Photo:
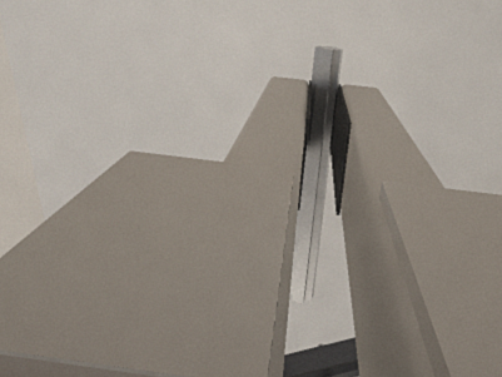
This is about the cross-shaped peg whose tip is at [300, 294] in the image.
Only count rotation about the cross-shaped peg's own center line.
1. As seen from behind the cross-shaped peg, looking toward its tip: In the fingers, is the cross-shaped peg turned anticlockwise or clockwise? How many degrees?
13.5° clockwise
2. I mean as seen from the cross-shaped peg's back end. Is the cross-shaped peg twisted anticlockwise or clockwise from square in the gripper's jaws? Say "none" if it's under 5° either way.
clockwise
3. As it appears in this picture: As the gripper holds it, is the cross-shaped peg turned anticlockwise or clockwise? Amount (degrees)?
13.5° clockwise
